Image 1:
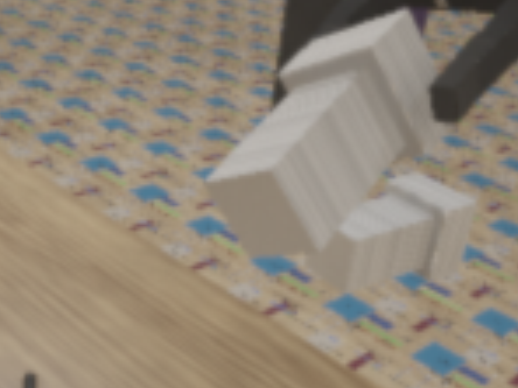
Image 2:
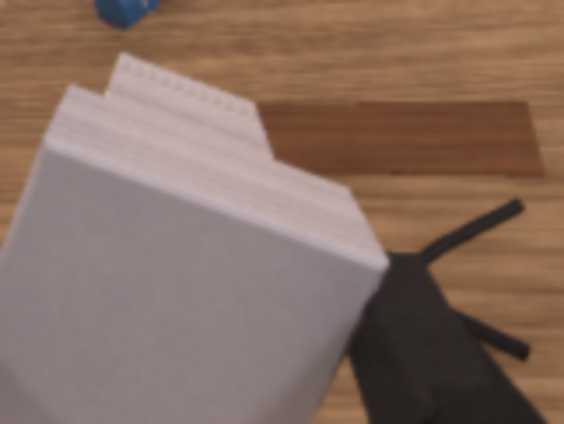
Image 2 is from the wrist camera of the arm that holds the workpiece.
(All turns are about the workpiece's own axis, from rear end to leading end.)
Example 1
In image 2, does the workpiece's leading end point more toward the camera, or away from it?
away
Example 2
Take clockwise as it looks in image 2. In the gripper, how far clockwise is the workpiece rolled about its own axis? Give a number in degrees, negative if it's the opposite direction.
21
